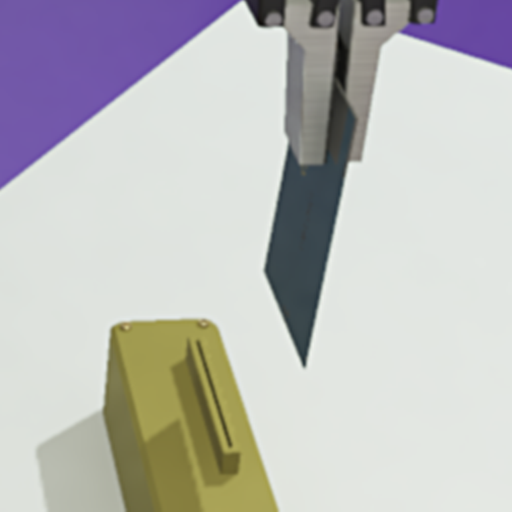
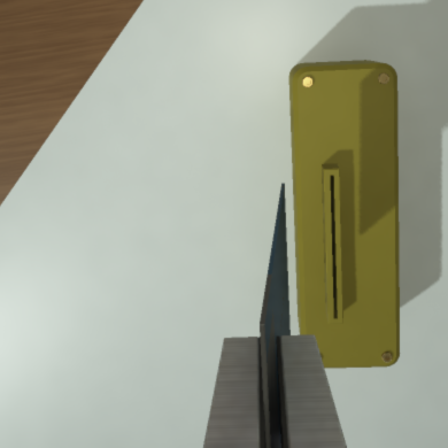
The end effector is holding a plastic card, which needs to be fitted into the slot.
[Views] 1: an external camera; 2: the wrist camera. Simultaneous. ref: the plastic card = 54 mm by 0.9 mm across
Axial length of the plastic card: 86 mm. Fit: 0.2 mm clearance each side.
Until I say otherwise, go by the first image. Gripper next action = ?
Tilt the plastic card's back end 3.1° left and 3.2° to the near side, pivoting on its leading end. Move the plastic card 19 mm left. Then push it straight in.
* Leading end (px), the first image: [283, 318]
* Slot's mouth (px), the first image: [213, 391]
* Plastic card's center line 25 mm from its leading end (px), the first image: [297, 250]
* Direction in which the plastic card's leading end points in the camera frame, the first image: [-0.15, 0.90, 0.42]
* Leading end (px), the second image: [286, 267]
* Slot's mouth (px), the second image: [333, 248]
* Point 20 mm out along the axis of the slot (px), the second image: [340, 268]
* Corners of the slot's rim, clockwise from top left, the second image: [330, 177], [334, 177], [337, 316], [333, 316]
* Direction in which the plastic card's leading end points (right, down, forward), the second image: [0.11, -0.20, 0.97]
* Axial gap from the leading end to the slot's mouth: 32 mm
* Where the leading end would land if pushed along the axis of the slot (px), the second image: [283, 234]
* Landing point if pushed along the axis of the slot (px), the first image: [272, 400]
